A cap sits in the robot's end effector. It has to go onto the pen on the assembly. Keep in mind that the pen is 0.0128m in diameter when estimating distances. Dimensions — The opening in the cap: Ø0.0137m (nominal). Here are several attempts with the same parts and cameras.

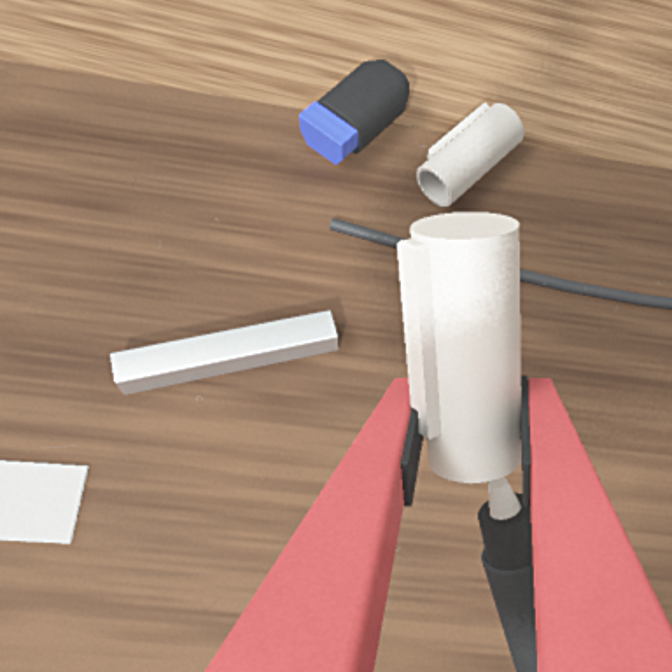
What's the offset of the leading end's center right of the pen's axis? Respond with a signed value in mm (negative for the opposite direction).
-2.8
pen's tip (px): x=497, y=482

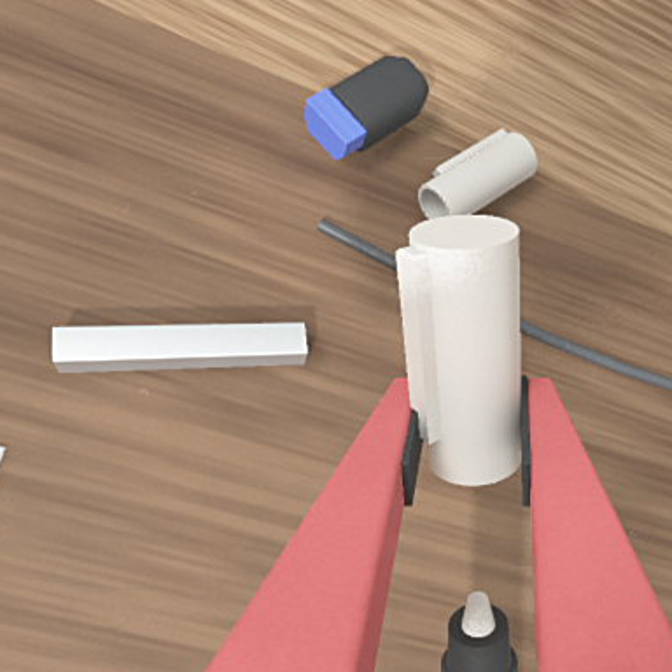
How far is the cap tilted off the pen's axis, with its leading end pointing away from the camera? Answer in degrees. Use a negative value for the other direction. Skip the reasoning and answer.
0
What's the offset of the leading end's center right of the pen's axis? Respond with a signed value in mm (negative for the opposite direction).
0.2
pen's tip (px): x=477, y=598

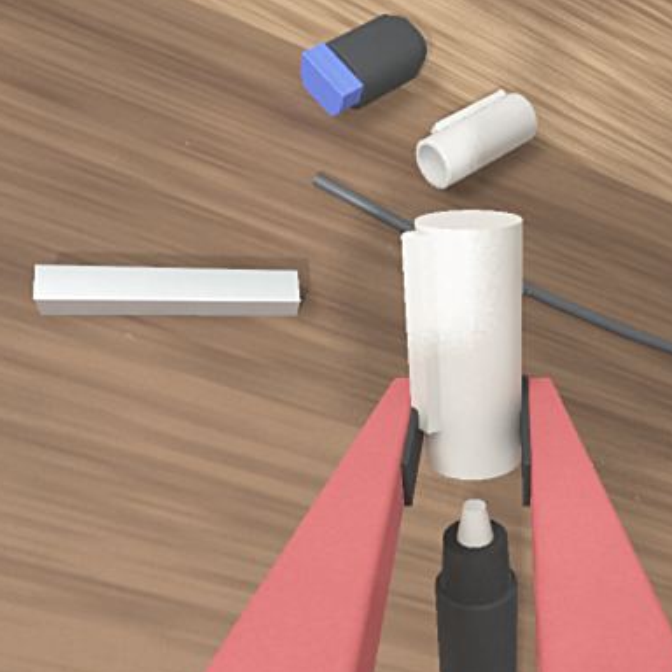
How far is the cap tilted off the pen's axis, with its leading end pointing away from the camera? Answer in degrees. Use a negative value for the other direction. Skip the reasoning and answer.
-4
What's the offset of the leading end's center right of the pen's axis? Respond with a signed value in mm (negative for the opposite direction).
0.1
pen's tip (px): x=474, y=505

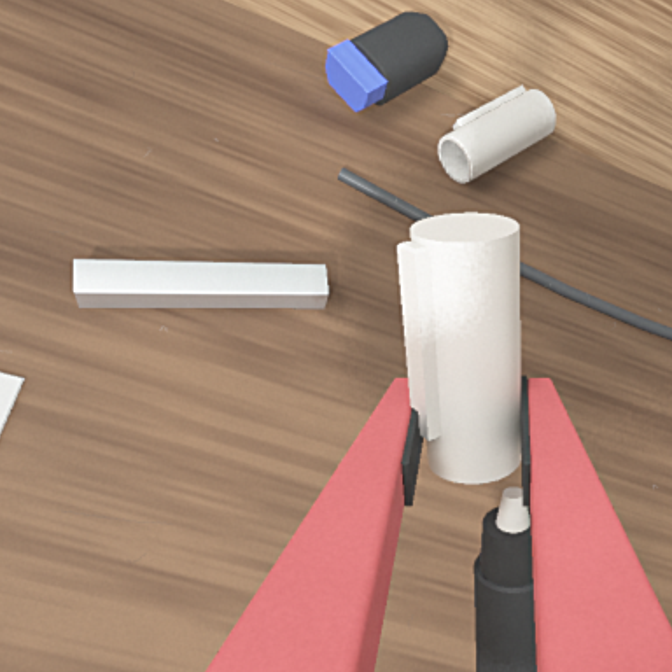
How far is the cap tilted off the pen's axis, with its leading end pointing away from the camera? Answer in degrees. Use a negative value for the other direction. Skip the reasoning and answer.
0
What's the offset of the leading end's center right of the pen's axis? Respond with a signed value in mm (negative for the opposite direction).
-6.9
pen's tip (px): x=513, y=492

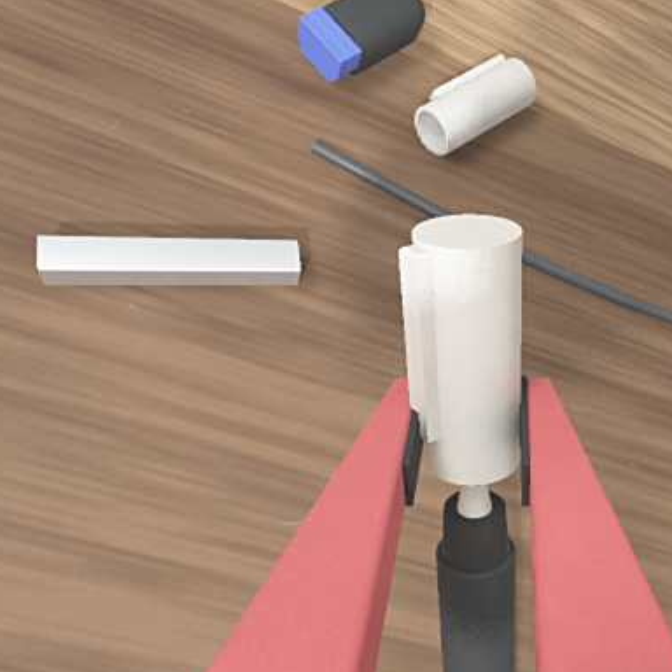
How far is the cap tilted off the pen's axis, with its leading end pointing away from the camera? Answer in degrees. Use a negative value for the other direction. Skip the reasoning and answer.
0
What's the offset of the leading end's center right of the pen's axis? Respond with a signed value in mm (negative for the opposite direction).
0.0
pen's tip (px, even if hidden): x=473, y=477

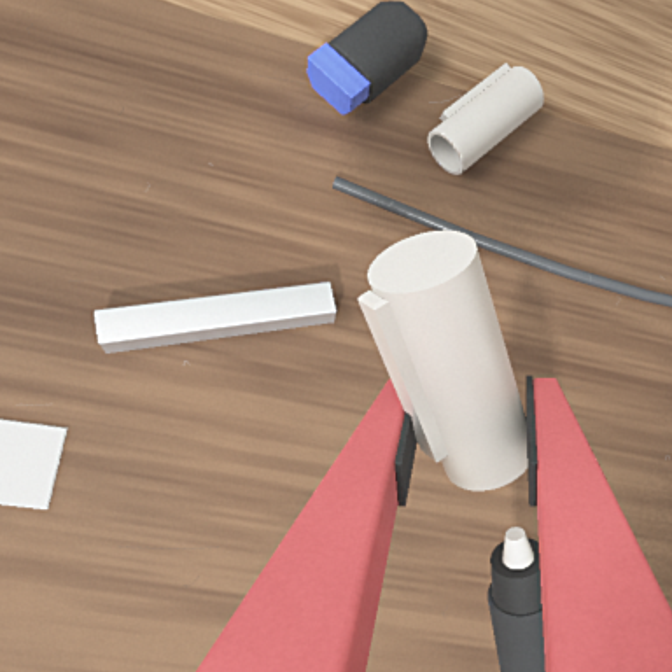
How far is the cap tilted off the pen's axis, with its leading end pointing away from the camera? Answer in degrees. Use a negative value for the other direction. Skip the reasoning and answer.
5
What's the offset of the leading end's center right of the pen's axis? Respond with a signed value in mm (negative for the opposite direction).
-2.7
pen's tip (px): x=515, y=533
